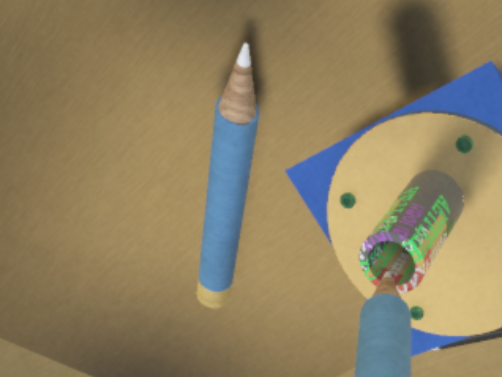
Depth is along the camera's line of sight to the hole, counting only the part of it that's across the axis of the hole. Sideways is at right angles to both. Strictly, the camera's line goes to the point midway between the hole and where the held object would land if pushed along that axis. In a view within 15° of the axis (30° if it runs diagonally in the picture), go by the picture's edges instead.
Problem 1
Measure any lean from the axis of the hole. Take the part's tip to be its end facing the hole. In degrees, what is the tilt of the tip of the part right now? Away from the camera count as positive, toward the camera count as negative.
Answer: +11°
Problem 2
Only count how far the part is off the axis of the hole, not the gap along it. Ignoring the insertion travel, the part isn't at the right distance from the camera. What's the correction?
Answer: Bring it closer to the camera.
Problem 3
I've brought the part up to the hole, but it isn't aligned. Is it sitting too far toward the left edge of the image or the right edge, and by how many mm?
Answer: The right edge, 1 mm
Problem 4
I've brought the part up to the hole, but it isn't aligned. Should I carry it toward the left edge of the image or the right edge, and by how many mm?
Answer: The left edge, 1 mm
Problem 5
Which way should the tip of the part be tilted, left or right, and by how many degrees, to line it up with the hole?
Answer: Right, 14 degrees
